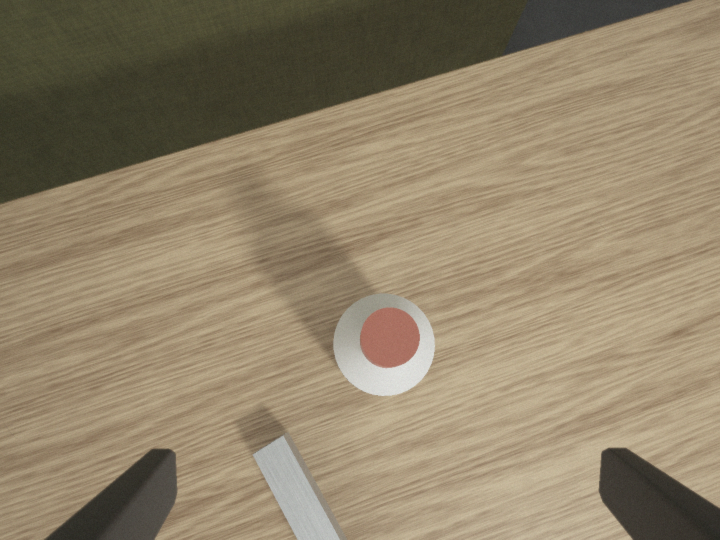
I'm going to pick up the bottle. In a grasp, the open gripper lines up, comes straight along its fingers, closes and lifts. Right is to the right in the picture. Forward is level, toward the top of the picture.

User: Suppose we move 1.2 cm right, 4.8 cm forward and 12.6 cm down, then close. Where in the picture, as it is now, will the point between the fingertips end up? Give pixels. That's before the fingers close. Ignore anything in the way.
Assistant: (392, 328)

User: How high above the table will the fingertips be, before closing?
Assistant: 11.9 cm

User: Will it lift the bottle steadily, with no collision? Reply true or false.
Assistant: true
